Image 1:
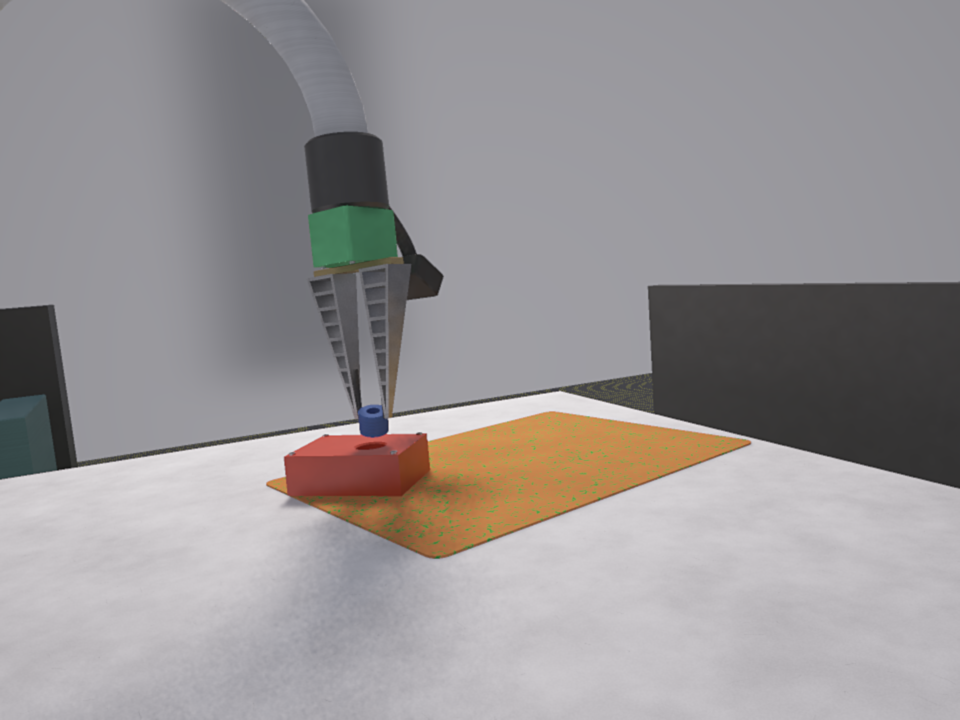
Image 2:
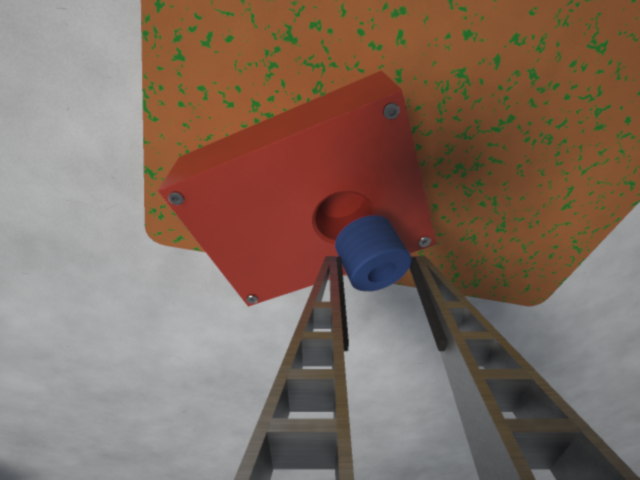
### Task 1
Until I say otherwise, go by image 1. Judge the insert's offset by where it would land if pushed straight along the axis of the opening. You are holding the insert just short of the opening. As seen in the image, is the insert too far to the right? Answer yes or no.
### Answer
Yes
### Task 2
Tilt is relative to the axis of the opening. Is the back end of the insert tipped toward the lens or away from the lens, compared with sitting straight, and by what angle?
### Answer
Toward the lens, 17°
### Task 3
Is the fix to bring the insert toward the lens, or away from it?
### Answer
Away from the lens, 5 mm.
